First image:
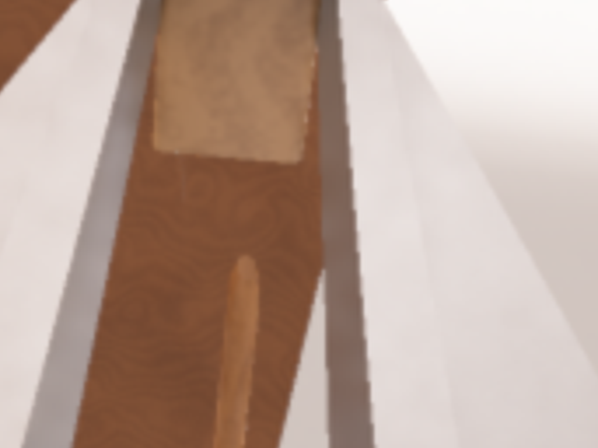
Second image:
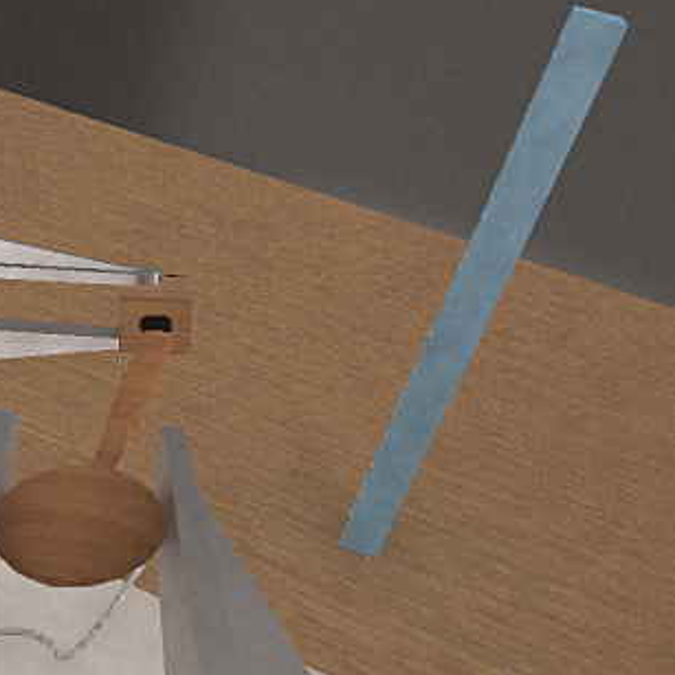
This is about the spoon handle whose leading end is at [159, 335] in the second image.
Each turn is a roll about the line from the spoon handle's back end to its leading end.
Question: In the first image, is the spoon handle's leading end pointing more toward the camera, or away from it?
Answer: toward
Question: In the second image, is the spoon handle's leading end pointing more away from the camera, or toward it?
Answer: away
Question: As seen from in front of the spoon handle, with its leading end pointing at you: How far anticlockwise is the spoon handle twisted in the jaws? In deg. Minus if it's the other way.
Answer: 0
